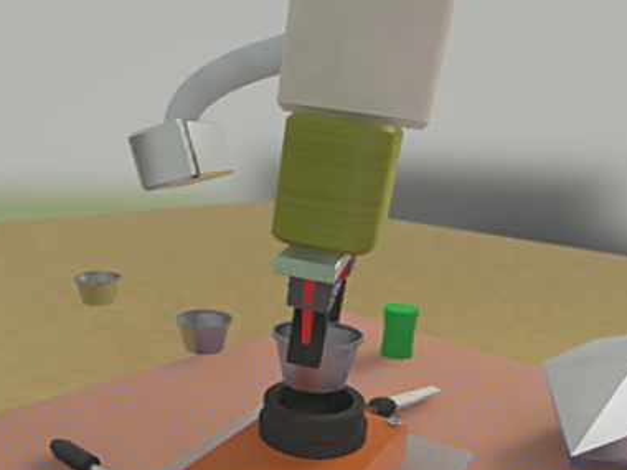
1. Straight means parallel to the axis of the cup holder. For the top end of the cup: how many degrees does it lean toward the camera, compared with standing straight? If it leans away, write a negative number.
-2.8°
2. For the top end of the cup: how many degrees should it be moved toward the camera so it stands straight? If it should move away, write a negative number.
+2.8°
